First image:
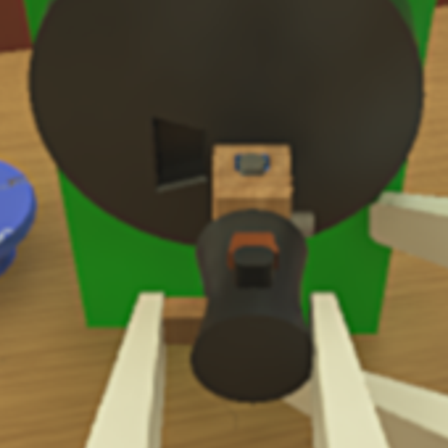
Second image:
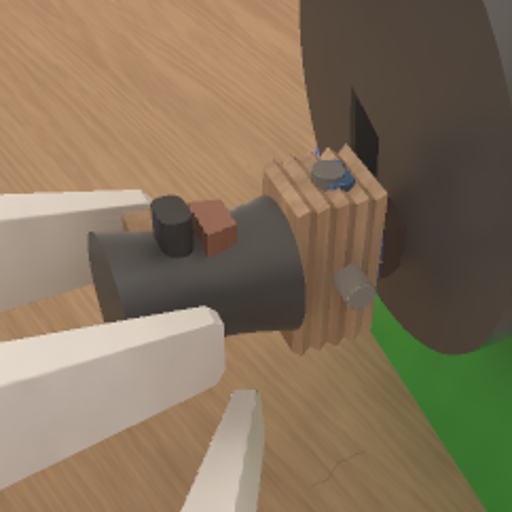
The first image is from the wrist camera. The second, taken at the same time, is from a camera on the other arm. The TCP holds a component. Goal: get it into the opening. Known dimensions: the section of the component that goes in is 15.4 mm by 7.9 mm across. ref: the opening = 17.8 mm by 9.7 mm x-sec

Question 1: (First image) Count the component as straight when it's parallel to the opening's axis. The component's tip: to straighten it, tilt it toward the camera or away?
Toward, by 4°.
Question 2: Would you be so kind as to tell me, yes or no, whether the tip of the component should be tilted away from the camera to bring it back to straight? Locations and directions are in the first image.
No
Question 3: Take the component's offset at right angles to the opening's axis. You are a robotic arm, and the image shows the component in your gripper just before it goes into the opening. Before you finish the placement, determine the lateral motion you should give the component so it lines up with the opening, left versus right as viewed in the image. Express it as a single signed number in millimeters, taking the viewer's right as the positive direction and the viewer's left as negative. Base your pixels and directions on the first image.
-14.6 mm
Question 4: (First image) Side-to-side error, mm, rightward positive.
14.6 mm
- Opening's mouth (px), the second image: [363, 152]
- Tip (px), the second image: [394, 235]
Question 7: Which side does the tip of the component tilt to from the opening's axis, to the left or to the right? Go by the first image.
Left
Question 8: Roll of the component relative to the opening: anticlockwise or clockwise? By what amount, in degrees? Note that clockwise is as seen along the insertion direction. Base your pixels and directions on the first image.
0°
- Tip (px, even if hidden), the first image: [250, 186]
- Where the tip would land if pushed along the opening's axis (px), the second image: [398, 234]
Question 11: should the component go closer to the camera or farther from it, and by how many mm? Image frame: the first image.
closer to the camera, 5.9 mm
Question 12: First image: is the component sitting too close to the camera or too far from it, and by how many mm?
too far from the camera, 5.9 mm
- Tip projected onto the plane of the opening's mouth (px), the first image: [250, 184]
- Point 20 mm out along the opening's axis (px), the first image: [171, 225]
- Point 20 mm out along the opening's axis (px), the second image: [250, 178]
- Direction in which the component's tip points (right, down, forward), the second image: [0.88, -0.27, 0.40]
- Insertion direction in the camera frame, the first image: [0.03, -0.72, 0.69]
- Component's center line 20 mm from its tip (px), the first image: [251, 252]
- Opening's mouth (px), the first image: [179, 155]
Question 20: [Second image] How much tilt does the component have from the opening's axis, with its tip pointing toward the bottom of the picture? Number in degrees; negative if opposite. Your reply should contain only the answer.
2
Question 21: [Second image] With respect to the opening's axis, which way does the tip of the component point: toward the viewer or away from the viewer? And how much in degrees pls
4° away
